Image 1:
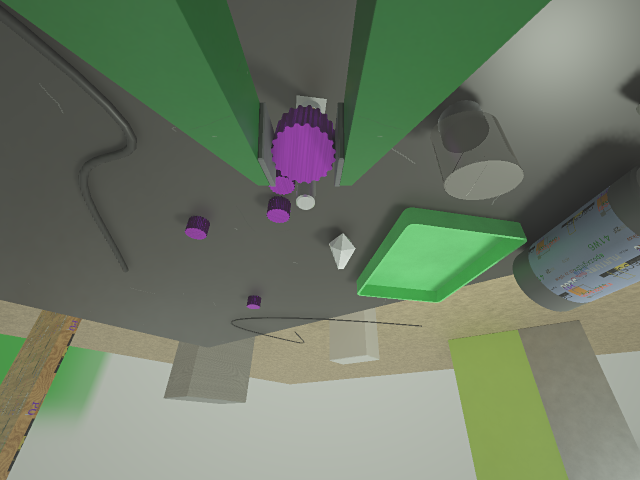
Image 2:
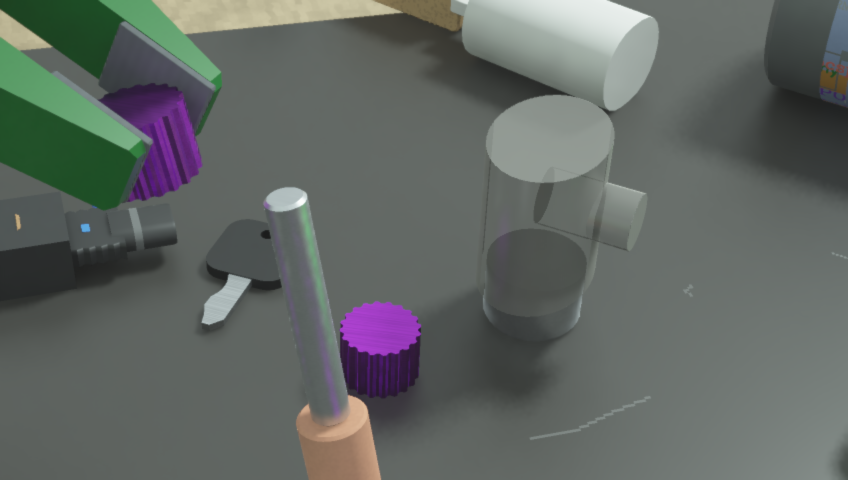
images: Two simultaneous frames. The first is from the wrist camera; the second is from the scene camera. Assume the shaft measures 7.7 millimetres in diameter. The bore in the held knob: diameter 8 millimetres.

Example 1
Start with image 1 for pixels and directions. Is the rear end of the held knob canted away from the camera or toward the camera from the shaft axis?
Toward

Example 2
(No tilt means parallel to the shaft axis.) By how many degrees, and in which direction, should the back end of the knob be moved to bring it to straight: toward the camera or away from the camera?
2°, away from the camera

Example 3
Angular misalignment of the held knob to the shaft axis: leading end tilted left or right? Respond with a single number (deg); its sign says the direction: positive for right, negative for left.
1

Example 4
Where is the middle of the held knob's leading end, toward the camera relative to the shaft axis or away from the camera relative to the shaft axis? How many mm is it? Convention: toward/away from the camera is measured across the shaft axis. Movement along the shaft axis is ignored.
28.6 mm toward
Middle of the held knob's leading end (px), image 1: [305, 135]
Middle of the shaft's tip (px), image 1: [305, 203]
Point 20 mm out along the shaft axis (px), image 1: [303, 239]
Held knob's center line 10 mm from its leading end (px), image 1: [303, 149]
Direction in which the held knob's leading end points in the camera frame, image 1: [0.02, -0.69, 0.72]
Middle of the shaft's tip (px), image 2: [284, 196]
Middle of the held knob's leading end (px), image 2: [151, 174]
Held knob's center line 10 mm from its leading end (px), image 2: [135, 126]
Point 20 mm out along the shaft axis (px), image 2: [262, 92]
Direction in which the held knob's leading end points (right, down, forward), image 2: [0.16, 0.83, 0.53]
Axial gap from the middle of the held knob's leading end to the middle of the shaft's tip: 0.5 mm
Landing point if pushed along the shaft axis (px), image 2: [152, 176]
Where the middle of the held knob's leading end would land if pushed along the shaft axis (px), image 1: [305, 134]
